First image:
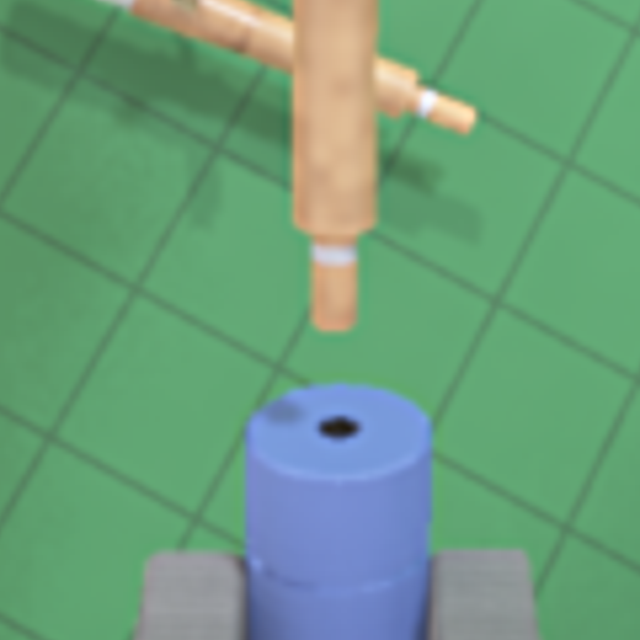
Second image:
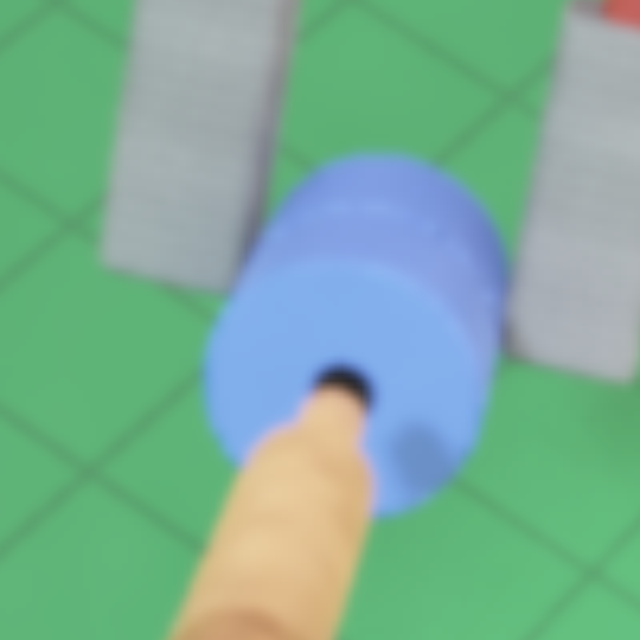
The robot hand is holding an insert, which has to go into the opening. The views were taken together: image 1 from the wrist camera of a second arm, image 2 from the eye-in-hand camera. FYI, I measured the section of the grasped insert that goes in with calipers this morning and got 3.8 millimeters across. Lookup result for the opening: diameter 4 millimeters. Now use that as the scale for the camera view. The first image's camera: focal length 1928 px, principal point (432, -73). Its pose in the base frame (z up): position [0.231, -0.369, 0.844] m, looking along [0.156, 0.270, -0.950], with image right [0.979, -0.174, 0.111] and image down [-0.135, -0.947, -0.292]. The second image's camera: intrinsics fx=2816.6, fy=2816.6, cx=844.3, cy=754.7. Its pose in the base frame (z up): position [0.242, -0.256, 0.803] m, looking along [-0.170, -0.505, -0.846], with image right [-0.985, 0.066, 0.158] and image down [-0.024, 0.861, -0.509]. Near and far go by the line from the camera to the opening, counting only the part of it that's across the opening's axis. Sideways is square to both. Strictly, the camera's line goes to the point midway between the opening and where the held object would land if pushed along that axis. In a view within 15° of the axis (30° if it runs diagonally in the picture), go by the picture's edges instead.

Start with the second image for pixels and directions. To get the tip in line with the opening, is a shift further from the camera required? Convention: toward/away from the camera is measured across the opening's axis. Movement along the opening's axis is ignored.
yes

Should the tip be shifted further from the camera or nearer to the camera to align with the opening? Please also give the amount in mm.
2.9 mm further

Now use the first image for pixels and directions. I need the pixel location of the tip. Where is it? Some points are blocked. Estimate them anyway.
(334, 322)

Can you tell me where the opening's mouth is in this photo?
(339, 427)

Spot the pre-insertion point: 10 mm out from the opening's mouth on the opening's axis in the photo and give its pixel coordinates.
(339, 326)

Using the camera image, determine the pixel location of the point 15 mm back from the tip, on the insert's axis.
(335, 160)

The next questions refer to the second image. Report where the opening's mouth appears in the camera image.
(343, 394)

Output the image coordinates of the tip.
(332, 421)

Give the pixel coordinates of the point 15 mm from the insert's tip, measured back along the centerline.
(295, 523)

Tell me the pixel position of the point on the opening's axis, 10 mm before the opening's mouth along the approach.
(321, 454)

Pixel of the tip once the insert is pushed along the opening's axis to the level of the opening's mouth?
(357, 352)

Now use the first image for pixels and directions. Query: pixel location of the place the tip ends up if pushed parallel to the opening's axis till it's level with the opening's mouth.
(334, 444)
